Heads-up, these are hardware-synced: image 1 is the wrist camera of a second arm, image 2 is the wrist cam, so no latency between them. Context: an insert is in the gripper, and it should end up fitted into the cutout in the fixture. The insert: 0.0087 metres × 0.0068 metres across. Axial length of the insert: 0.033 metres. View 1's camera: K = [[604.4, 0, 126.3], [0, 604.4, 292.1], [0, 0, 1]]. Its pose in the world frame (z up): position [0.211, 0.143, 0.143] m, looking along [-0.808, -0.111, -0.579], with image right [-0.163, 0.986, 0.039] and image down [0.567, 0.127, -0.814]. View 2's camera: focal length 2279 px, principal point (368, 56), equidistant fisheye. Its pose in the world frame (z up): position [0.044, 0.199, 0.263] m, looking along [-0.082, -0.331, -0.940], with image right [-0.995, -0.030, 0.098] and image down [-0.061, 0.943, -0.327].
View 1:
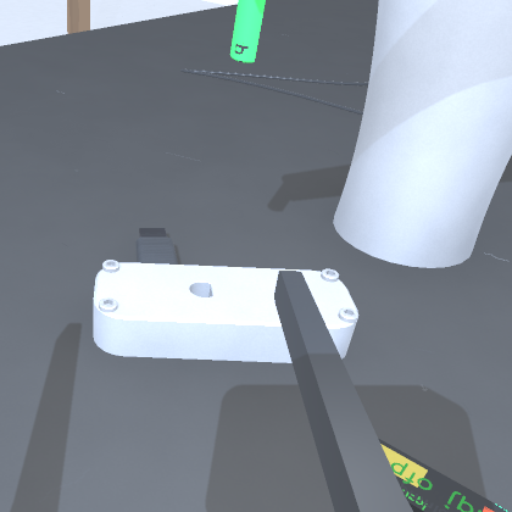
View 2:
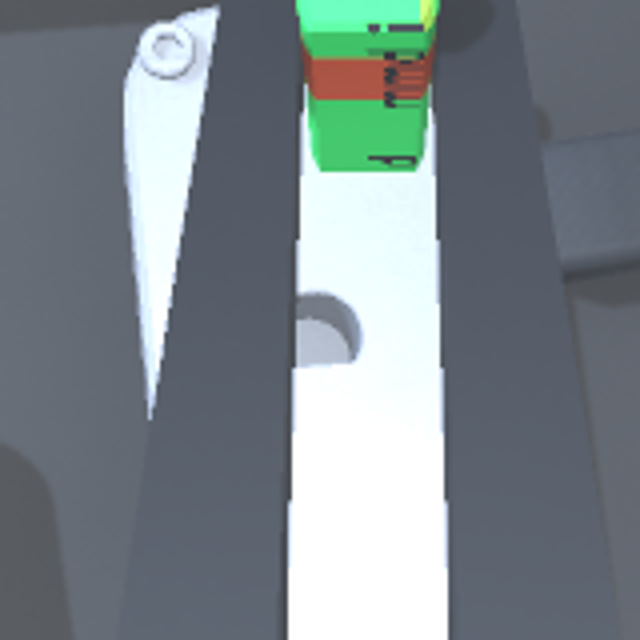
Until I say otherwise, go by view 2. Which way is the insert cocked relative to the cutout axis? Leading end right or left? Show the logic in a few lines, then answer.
Leading end at (367, 141)
30 mm back along its center line: (367, 9)
If it were straight, that would be at (414, 2)
The difference has a component of 46.7 px left
At about 15.87 px/mm, that's 46.7 / 15.87 = 2.9 mm
Its rear end leans asin(2.9 / 30) = 6° that way, so its leading end points right
=> Right
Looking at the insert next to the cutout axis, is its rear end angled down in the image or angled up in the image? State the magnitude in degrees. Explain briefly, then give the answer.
Leading end at (367, 141)
30 mm back along its center line: (367, 9)
If it were straight, that would be at (414, 2)
The difference has a component of 7.5 px down in the image
At about 14.95 px/mm, that's 7.5 / 14.95 = 0.5 mm
Its rear end leans asin(0.5 / 30) = 1° that way, so its leading end points up in the image
=> Down, 1 degree
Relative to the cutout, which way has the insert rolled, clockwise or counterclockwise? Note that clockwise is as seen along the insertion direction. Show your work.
Across its leading end, its midline runs from (317, 141) to (418, 141)
Matched to the cutout, that would run from (317, 147) to (418, 136)
So it's rolled about 7° clockwise
=> Clockwise
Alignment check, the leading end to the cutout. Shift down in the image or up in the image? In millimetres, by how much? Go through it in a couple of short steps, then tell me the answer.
Leading end at (367, 141), cutout at (317, 336)
Gap along the axis ≈ 82.1 mm
Pushed straight in, it lands at (294, 359)
Its miss has a component of 23.7 px down in the image
Scale that way ≈ 8.89 px/mm
Offset = 23.7 / 8.89 = 2.7 mm
=> Up, 2.7 mm
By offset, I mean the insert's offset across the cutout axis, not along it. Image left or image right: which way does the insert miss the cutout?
Image left
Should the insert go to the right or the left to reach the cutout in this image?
The right
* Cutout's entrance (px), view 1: (203, 289)
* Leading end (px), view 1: (245, 57)
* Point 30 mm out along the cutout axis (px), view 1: (213, 216)
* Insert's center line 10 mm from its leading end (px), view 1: (251, 20)
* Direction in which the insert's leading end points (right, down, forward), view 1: [-0.04, 0.75, 0.66]
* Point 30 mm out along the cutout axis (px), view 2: (340, 271)
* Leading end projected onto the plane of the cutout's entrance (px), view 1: (210, 293)
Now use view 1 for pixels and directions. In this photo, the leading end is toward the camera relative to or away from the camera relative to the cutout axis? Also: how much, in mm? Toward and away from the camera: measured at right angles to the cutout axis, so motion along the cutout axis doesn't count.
Toward, 2.3 mm
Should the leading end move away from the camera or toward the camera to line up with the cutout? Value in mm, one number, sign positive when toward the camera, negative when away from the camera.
-2.3
